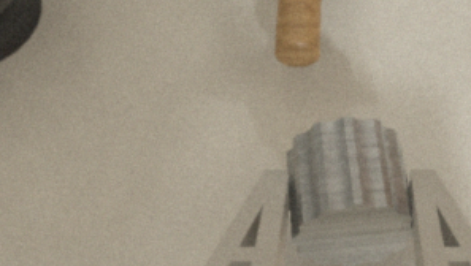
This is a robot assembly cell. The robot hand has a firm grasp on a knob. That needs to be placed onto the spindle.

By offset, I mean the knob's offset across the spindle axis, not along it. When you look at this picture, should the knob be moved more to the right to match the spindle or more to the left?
left
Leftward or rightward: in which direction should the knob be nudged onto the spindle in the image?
Leftward
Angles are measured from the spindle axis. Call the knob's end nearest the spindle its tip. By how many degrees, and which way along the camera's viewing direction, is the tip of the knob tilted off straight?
8° away from the camera
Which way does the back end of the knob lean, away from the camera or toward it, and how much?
Toward the camera, 8 degrees.
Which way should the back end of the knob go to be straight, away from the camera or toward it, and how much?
Away from the camera, 8 degrees.
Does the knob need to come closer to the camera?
No.
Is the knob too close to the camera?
Yes.
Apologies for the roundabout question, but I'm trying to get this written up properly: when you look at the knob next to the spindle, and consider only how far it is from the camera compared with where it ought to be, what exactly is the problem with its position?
It's too close to the camera
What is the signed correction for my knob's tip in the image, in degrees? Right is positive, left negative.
6°
